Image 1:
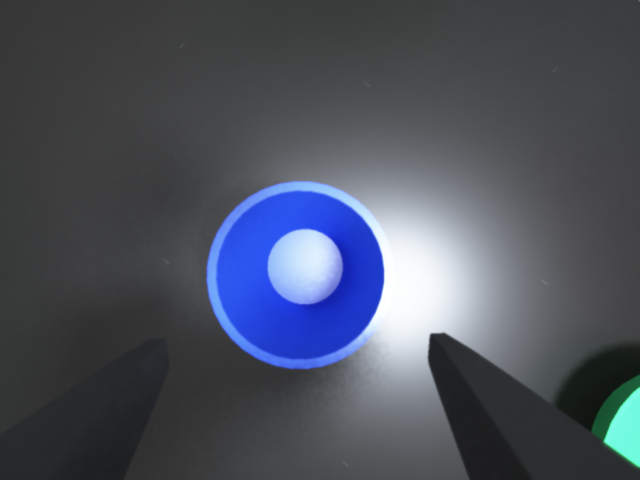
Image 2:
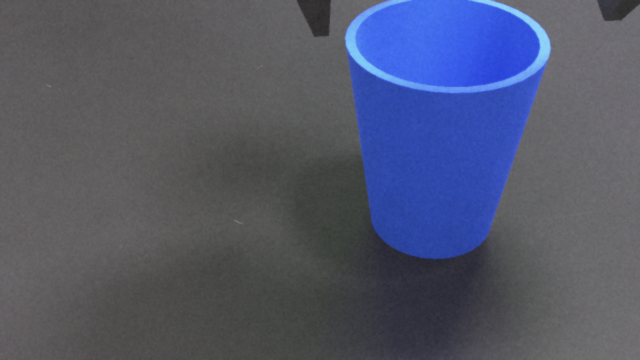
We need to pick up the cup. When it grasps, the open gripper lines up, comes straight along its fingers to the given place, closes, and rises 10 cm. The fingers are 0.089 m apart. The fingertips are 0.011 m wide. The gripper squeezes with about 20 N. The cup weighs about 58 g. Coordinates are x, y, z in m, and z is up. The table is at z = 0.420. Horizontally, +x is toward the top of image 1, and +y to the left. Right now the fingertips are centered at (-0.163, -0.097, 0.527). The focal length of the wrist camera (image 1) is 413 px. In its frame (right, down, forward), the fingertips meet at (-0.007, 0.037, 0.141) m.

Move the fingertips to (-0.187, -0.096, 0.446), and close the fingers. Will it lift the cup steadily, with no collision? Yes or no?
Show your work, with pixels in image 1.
Open fingertips: (218, 359) and (384, 355)
Their height above the table: 0.026 m
Way in: clear.
Between the pads: nothing. They close 0.014 m to the side of it.
Answer: No

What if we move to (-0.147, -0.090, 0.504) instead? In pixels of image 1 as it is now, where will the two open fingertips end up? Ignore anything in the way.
(171, 295) and (394, 290)

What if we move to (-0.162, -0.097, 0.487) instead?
(200, 325) and (403, 321)

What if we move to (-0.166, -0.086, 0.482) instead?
(179, 333) and (377, 329)

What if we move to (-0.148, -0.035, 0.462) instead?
(88, 289) and (268, 286)
